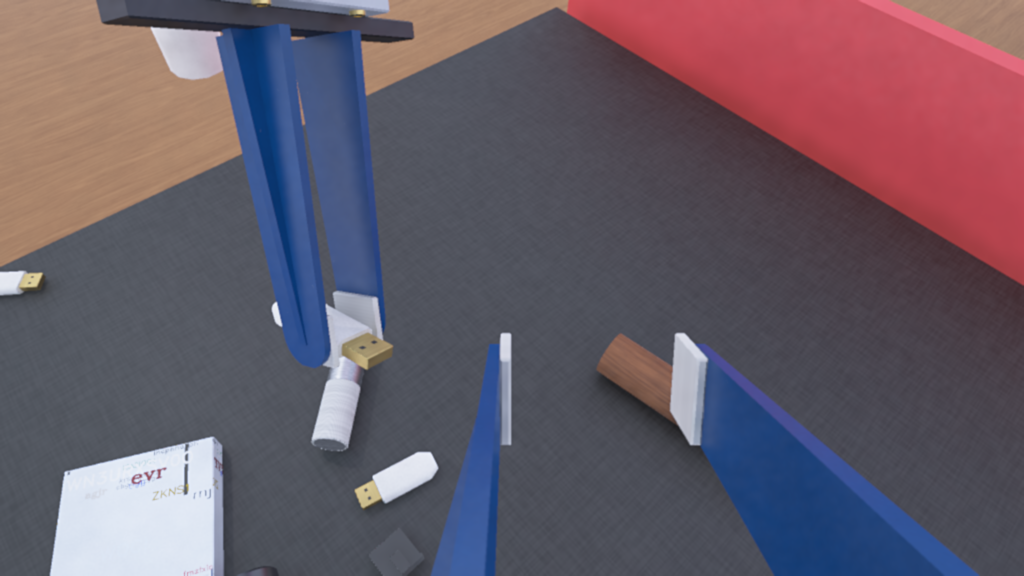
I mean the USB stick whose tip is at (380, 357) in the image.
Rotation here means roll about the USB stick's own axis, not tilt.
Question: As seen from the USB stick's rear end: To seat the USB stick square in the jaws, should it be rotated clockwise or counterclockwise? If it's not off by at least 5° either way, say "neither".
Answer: neither
